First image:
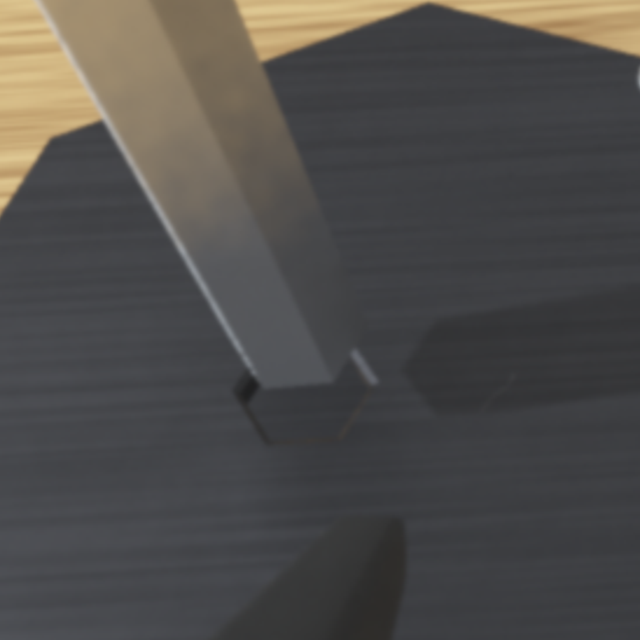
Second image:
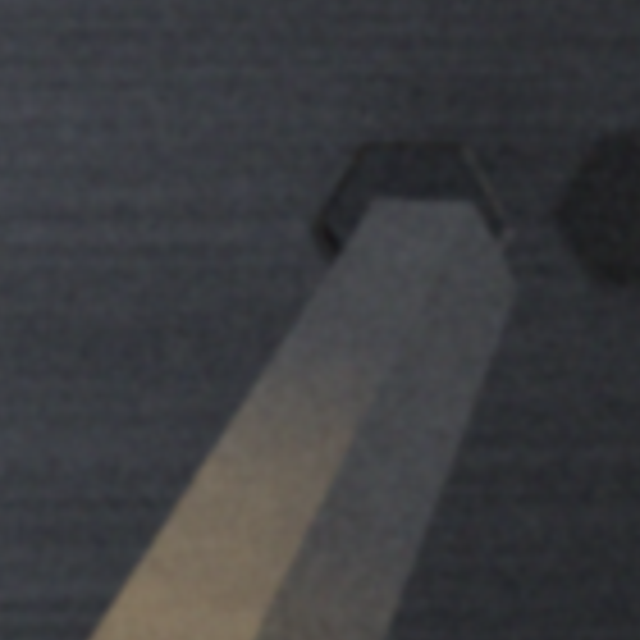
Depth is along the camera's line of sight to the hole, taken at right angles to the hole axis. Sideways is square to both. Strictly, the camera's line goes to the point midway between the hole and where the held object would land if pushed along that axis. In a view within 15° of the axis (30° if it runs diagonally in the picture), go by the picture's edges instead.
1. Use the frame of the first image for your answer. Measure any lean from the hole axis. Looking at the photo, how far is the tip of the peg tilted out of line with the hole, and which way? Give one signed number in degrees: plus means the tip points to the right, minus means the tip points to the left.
4°
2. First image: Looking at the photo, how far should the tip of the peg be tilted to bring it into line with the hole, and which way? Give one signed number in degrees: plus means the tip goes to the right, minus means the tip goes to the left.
-4°
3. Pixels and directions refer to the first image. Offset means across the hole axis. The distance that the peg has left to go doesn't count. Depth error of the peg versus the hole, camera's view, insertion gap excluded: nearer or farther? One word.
nearer
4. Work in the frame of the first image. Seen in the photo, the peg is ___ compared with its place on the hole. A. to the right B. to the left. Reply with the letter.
A
